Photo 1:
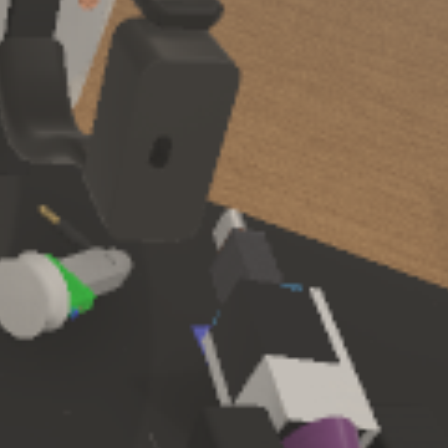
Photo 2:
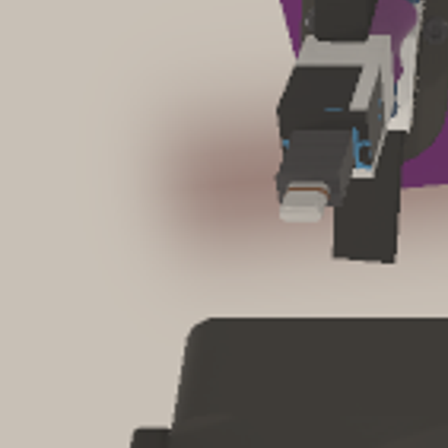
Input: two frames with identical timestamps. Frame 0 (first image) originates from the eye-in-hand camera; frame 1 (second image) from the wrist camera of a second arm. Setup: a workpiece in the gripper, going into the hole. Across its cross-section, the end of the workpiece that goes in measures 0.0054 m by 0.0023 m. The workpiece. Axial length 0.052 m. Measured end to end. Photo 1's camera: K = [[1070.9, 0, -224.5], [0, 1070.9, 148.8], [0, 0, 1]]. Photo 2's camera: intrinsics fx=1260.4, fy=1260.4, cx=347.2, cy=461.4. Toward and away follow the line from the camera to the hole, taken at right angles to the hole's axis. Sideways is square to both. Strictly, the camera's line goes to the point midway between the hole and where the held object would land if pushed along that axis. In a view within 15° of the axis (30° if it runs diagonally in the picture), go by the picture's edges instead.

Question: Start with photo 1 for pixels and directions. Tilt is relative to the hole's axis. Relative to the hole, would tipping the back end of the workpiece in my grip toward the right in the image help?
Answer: Yes
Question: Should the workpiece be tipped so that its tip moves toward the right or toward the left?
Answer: Its tip should move toward the left.
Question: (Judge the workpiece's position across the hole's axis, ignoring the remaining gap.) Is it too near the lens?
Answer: Yes
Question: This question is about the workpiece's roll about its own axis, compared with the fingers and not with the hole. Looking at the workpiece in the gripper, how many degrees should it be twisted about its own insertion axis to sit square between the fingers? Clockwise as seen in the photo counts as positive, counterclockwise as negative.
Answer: -7°
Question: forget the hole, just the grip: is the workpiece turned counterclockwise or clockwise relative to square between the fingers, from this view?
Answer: clockwise
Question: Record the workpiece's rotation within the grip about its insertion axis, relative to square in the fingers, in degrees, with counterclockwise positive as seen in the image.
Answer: -7°
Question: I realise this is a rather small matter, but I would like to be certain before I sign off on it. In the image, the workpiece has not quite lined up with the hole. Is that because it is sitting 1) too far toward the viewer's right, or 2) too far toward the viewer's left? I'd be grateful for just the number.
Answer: 1
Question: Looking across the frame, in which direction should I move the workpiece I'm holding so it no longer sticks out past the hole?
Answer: To the left.
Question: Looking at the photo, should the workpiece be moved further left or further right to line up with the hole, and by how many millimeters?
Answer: Further left, 3 mm
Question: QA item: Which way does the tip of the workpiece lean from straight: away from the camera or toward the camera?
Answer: The tip leans 6° toward the camera.
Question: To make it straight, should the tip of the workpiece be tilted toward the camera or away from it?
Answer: The tip should be tilted 6° away from the camera.
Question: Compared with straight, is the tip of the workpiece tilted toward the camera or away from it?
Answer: The tip is tilted 6° toward the camera.
